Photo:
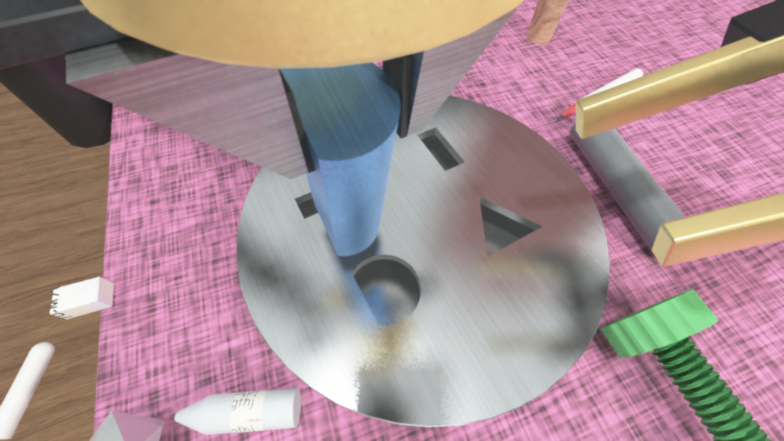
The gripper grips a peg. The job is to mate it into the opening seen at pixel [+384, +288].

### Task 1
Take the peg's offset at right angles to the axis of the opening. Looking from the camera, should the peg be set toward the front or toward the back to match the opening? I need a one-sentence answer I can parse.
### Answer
It should be set toward the front.

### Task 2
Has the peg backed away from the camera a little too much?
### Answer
Yes

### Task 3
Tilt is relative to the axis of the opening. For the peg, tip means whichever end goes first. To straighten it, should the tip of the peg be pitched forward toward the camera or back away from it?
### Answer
The tip should be pitched forward toward the camera.

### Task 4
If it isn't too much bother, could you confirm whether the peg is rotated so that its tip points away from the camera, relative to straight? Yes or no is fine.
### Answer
Yes

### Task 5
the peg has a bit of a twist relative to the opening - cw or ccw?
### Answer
cw

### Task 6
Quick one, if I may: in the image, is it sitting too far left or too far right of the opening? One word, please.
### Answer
left

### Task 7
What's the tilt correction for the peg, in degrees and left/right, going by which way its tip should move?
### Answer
3° right

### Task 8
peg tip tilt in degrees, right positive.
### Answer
-3
